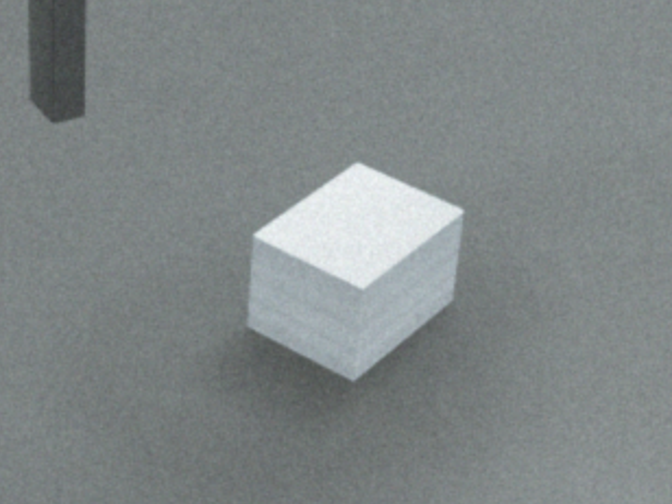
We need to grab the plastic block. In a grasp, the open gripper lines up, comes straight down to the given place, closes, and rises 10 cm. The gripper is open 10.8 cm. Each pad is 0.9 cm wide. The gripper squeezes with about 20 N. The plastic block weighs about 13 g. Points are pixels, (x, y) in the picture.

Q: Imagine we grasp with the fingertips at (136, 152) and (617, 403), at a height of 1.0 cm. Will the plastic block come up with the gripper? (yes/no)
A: yes
